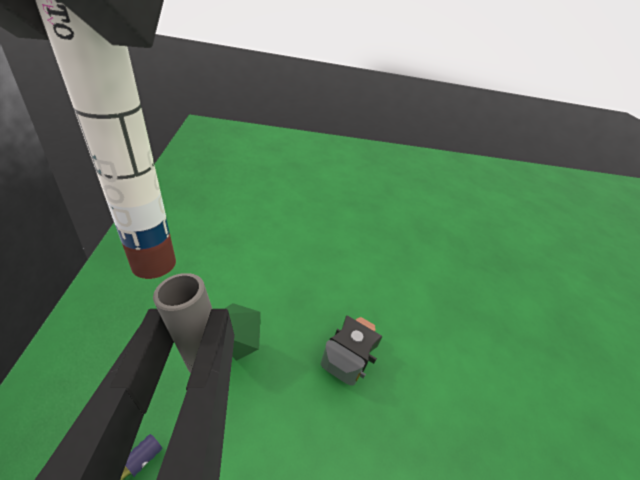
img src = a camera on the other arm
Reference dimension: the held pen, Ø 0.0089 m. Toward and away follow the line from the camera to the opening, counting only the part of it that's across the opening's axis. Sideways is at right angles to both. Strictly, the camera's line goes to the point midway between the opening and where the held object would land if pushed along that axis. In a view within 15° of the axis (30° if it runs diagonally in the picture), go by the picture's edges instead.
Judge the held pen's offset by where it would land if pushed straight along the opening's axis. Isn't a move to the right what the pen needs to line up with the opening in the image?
Yes

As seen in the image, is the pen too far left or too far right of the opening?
Too far left

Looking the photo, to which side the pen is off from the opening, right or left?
Left

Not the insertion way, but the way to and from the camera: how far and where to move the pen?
5.1 mm farther from the camera

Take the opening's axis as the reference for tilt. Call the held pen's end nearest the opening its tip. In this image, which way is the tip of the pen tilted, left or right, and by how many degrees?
Left, 6 degrees

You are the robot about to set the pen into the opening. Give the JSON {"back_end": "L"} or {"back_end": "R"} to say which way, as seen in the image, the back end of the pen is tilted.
{"back_end": "R"}
